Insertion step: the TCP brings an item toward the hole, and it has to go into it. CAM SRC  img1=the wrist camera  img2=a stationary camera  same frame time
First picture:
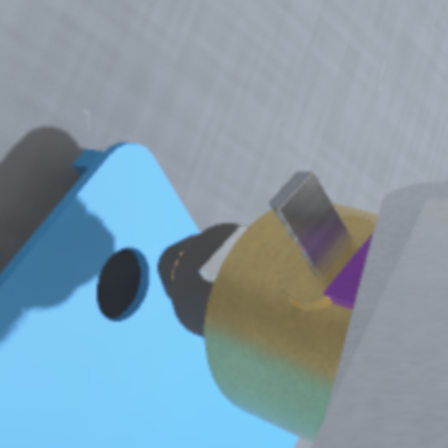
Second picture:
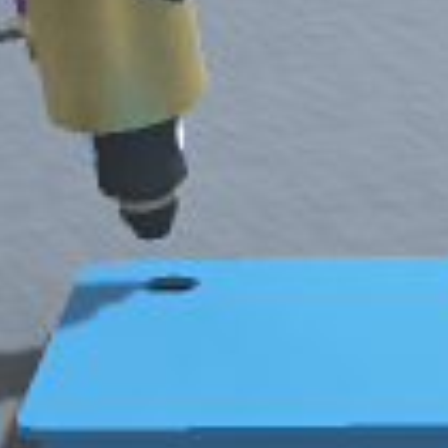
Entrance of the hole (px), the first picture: x=123, y=284
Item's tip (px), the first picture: x=174, y=263
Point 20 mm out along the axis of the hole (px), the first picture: x=246, y=309
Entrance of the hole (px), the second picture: x=169, y=284
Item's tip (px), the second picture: x=154, y=232
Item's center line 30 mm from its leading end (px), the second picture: x=118, y=56
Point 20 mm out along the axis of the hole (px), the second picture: x=163, y=159
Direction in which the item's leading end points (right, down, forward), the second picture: [0.19, 0.87, 0.46]
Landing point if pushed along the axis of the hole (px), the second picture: x=156, y=279
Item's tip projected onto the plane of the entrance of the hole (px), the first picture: x=129, y=254
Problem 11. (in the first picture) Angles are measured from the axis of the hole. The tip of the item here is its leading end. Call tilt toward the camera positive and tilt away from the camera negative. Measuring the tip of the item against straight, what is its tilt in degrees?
-11.3°
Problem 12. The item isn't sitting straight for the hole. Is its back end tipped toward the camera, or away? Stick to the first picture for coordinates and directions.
Toward
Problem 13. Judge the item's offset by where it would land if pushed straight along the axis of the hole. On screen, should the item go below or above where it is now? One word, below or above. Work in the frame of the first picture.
below
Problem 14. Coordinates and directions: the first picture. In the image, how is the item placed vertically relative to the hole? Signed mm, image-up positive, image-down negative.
+3.8 mm
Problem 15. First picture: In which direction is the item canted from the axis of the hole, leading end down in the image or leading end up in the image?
Up
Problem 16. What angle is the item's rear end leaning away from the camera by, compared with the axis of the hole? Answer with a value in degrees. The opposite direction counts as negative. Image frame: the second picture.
-10.0
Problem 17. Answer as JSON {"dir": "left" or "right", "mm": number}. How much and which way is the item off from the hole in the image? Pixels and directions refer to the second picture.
{"dir": "left", "mm": 2.0}
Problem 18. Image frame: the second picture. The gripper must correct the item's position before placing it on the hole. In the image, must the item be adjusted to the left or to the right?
To the right
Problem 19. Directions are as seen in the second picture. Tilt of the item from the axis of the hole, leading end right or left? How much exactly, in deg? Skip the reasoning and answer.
Right, 7.7°
